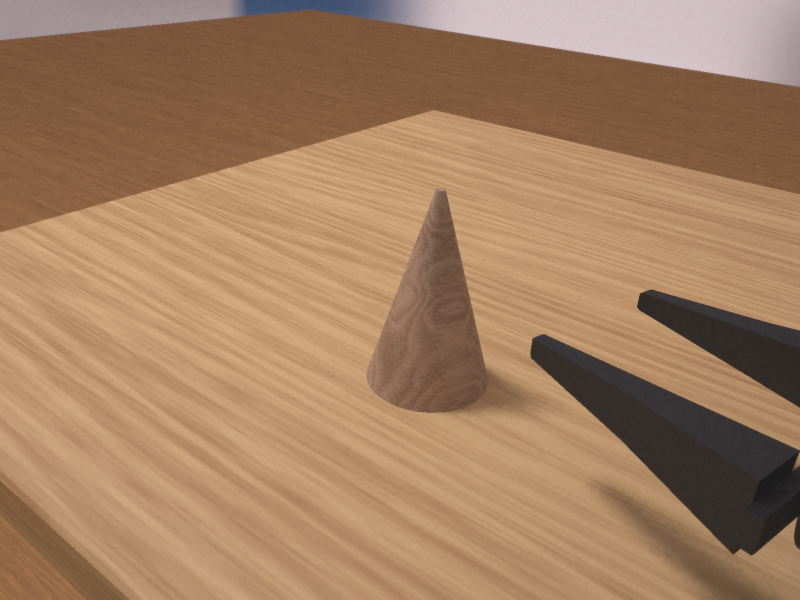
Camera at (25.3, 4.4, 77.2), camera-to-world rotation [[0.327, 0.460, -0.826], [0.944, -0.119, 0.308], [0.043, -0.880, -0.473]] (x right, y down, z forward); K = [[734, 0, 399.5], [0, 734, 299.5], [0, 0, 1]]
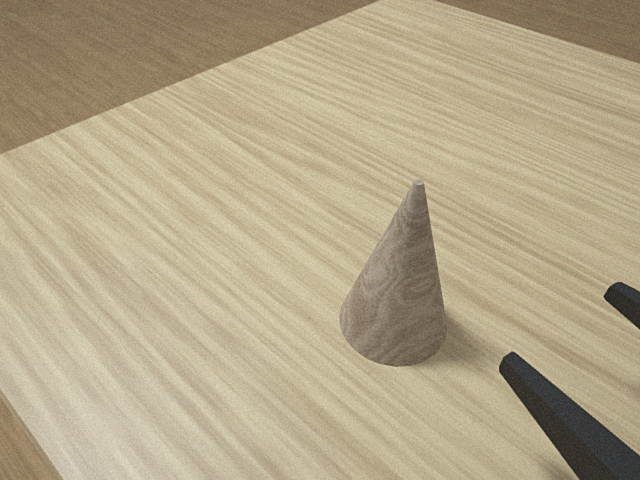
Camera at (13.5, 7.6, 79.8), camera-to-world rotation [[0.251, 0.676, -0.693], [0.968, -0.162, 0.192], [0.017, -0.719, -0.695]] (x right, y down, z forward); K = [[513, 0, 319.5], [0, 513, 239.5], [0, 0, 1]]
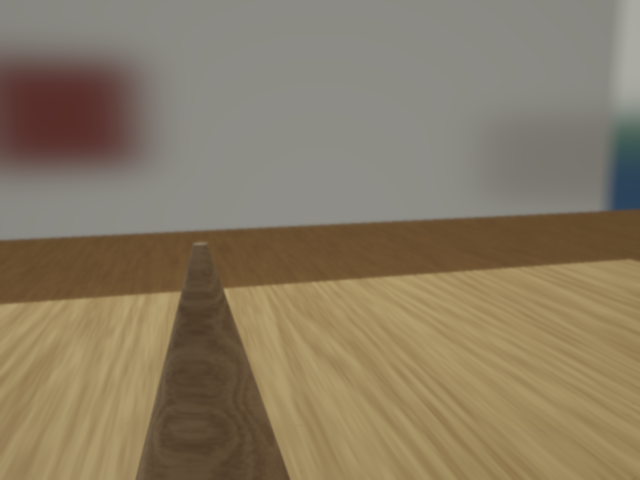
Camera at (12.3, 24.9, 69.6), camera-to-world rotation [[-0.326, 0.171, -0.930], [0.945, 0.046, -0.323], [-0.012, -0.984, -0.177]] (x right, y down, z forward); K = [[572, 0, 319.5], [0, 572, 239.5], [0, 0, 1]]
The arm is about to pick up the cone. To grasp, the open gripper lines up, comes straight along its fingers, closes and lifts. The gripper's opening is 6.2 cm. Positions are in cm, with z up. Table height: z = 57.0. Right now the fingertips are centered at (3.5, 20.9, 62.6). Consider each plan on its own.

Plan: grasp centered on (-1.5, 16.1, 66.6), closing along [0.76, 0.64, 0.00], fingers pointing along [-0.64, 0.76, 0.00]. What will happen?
The fingers miss it, and close on air.

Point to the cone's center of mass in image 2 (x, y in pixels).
(398, 289)

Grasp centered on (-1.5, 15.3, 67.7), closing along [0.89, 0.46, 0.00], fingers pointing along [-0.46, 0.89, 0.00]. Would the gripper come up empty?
Yes

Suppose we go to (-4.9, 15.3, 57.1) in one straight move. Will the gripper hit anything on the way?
Yes.
